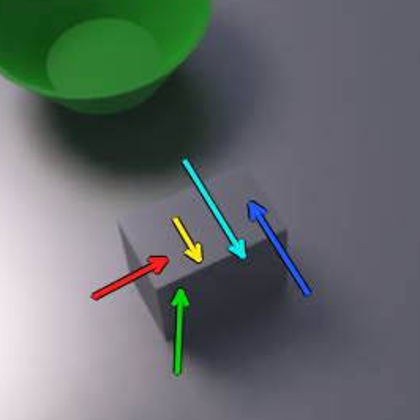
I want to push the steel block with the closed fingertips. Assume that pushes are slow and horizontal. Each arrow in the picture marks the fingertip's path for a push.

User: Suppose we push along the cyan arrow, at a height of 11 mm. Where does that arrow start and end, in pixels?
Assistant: From (185, 161) to (242, 255)

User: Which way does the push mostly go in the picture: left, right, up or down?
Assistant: down

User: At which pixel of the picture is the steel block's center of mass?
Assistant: (205, 253)

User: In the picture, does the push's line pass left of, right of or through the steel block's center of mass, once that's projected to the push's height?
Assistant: Right of it

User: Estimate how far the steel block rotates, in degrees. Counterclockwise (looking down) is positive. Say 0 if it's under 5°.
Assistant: -36
